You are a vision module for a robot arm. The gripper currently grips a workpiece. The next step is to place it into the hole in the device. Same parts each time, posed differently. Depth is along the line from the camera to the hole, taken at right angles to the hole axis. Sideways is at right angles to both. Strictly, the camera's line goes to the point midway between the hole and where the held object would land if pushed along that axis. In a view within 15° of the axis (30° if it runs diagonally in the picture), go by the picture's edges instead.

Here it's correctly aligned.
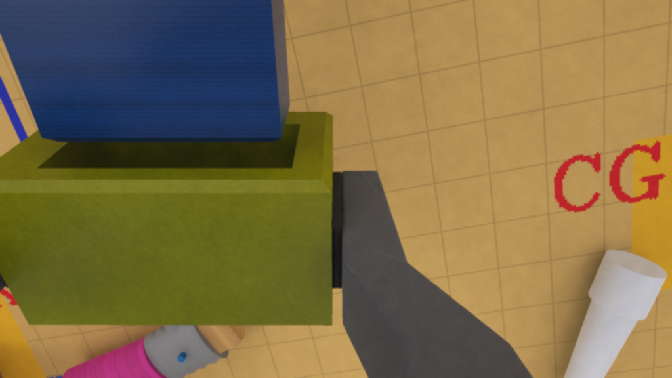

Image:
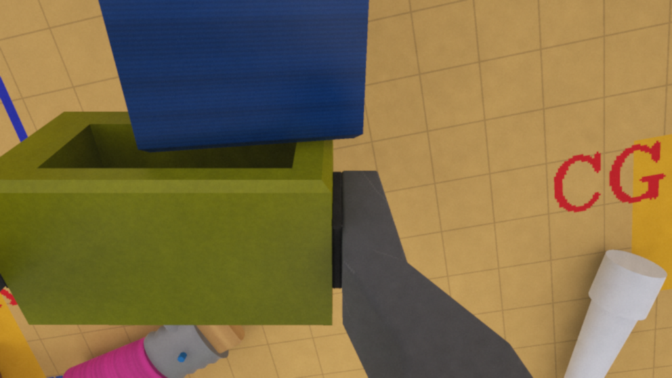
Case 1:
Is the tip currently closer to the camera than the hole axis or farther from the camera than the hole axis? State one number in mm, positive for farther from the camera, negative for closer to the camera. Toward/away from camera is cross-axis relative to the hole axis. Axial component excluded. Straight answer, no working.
+0.9

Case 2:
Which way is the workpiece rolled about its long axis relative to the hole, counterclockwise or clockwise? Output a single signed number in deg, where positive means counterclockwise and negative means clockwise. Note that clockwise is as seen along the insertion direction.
+10.0

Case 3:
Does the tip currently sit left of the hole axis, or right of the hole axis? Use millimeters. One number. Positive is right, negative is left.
+12.5

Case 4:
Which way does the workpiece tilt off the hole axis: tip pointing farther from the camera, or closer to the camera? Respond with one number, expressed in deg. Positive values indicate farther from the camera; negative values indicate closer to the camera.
+0.4
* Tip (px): (254,131)
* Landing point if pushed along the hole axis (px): (255,132)
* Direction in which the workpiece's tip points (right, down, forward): [-0.01, 0.84, 0.54]
